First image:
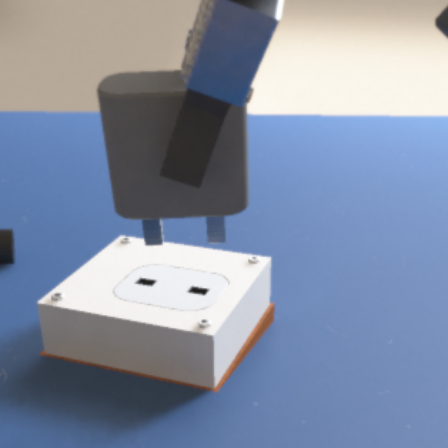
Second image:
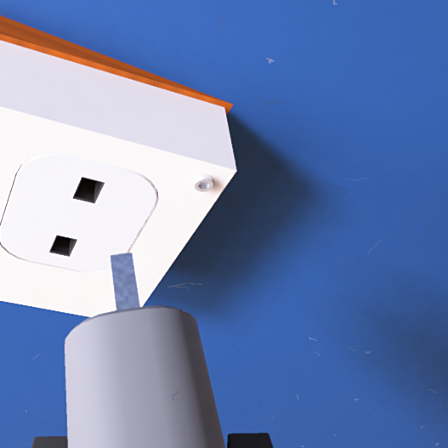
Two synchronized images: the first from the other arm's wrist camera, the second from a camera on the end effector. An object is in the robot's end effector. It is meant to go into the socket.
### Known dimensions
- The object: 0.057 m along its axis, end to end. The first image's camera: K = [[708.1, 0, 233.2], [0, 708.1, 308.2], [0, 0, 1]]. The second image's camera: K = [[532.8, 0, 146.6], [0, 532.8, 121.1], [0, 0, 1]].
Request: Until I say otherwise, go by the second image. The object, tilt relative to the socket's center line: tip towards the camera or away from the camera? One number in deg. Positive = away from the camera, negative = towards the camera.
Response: -1

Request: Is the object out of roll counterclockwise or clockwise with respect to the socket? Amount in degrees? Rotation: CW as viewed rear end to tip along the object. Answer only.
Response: 21 deg counterclockwise

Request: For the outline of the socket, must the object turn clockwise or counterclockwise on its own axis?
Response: Clockwise

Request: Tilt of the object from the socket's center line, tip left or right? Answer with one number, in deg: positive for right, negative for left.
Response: -8

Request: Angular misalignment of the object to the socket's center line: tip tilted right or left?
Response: Left

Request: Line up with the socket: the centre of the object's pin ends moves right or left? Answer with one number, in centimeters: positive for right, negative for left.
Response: -1.16

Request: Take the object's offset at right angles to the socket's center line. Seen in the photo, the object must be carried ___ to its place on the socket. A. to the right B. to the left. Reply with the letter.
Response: B

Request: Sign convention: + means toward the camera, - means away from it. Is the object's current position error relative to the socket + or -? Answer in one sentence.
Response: The error is +.

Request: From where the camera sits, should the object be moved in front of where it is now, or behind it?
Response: behind
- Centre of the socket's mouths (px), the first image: (171, 286)
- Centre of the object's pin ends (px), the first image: (185, 242)
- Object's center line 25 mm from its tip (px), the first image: (180, 177)
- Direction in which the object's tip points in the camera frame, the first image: [0.03, 0.80, 0.60]
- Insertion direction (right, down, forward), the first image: [0.00, 0.87, 0.49]
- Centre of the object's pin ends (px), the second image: (123, 292)
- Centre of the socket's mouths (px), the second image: (75, 219)
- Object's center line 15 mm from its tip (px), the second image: (133, 369)
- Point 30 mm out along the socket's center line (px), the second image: (61, 340)
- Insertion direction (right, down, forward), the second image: [-0.01, -0.65, 0.76]
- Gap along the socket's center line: 2.38 cm
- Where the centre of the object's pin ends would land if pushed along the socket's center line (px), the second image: (126, 200)
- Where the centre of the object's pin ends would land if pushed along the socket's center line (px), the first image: (187, 301)
